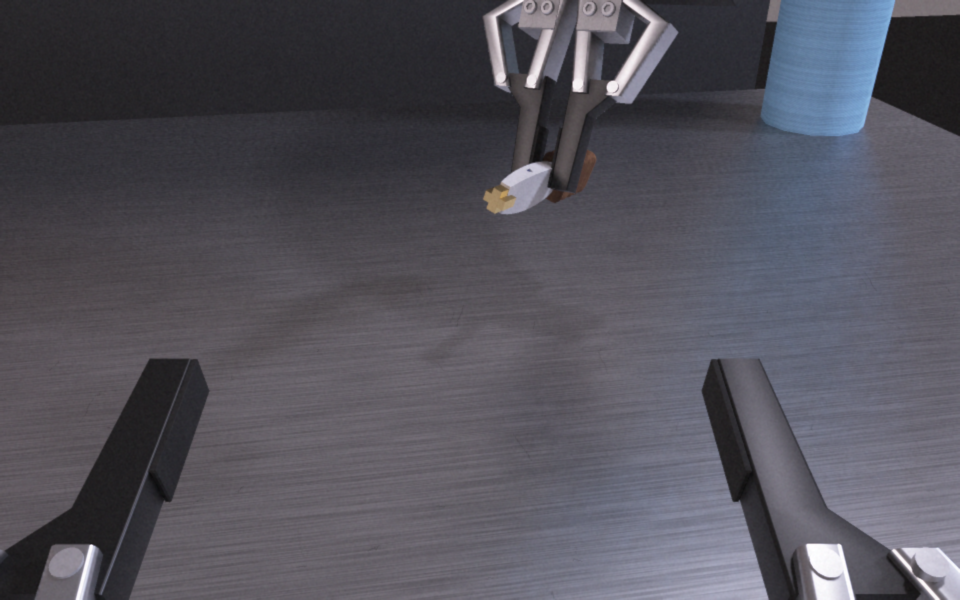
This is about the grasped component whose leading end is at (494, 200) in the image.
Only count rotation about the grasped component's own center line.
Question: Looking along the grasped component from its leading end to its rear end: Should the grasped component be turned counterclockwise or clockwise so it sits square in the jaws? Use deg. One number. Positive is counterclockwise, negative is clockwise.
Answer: 20
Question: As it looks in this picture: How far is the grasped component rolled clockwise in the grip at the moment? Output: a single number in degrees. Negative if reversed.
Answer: 20
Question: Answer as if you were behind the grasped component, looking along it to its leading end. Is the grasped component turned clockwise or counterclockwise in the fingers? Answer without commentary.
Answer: counterclockwise
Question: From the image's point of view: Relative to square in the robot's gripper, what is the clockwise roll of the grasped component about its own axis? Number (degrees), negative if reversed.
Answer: 20
